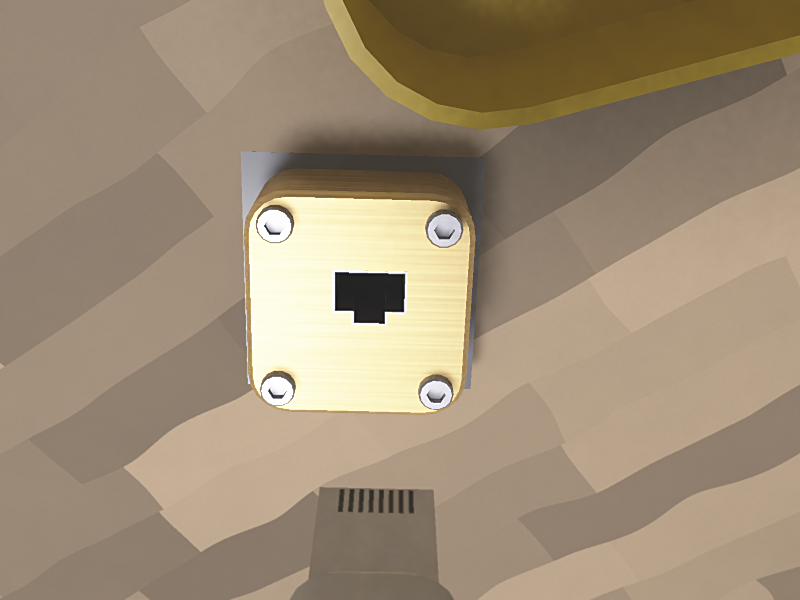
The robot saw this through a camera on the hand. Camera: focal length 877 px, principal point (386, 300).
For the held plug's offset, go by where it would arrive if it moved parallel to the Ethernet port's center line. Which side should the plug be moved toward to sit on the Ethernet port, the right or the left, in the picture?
left
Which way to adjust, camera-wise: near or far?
Near.
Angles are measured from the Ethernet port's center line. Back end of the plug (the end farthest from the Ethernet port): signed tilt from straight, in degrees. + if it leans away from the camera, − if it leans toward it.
6°
